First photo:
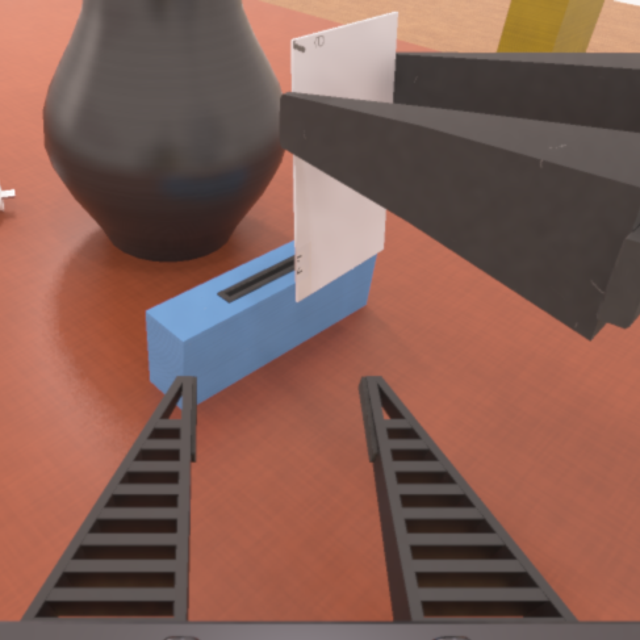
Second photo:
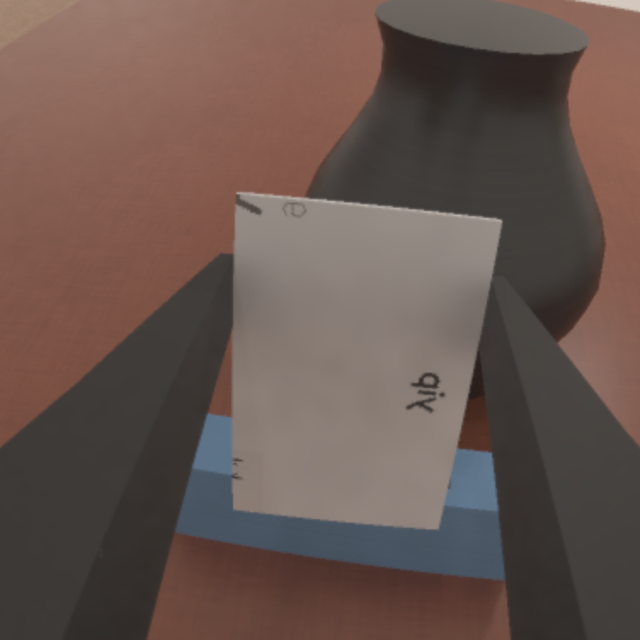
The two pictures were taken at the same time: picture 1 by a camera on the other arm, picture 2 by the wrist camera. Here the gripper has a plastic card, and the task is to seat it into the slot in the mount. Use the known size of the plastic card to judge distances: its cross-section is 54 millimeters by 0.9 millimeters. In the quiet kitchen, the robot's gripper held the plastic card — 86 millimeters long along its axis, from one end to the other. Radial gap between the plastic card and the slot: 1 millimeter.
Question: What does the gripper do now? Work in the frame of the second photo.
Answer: Swing the plastic card's rear end 10 degrees nearer to the camera, pivoting on its tip. Turn it 5 degrees clockwise, as seen from its rear end. Move the plastic card 3.7 mm to the right and 34.1 mm further from the camera. Then guide it straight in.
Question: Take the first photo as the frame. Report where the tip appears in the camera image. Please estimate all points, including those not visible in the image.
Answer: (342, 274)
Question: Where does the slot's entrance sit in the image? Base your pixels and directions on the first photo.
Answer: (276, 269)
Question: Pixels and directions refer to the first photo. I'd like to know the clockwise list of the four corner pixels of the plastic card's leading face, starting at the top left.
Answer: (298, 300), (379, 250), (381, 250), (300, 301)
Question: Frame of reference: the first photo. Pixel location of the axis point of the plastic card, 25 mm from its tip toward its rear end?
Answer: (343, 211)
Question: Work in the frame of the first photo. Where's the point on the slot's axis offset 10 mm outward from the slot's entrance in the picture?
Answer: (278, 249)
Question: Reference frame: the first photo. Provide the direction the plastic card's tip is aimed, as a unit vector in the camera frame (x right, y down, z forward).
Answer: [0.08, 0.84, 0.54]
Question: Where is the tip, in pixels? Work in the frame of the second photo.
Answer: (335, 520)
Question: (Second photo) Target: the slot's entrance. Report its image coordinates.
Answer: (353, 464)
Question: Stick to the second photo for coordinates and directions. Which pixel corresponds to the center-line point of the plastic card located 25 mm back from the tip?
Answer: (343, 446)
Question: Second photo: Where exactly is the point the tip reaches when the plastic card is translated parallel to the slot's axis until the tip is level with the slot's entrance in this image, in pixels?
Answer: (333, 554)
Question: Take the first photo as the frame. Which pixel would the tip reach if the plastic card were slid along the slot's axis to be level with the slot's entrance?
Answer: (336, 308)
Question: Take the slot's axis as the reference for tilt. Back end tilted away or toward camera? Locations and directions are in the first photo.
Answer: away
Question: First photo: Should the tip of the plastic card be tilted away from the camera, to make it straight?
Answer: Yes
